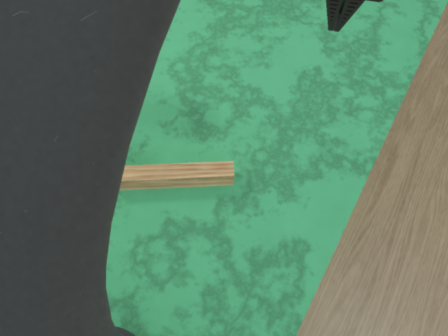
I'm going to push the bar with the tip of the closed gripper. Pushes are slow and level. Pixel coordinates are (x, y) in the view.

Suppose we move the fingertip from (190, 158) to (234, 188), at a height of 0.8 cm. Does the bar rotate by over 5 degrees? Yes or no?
Yes
